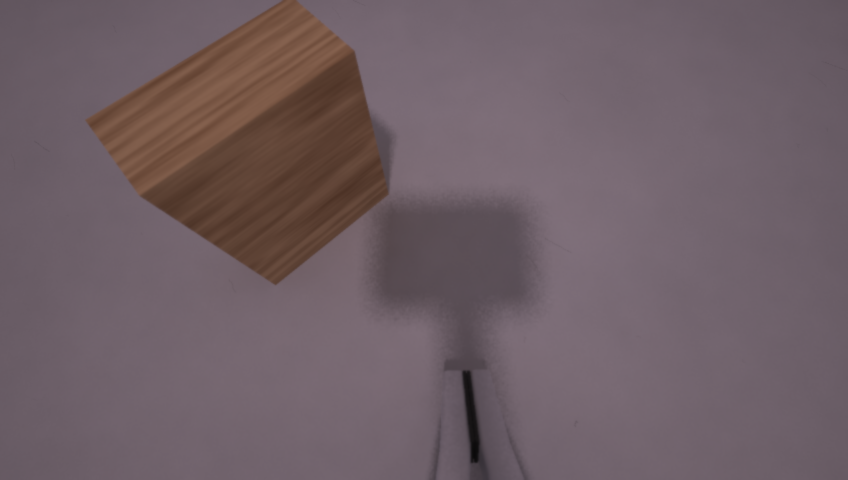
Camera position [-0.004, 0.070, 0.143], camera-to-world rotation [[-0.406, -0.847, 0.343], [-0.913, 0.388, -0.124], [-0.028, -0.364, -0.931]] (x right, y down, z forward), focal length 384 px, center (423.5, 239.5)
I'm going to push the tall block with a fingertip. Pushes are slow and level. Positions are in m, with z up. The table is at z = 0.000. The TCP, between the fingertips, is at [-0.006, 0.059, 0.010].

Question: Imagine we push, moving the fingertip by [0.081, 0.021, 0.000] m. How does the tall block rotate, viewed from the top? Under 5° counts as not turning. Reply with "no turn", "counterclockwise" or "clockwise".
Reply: counterclockwise
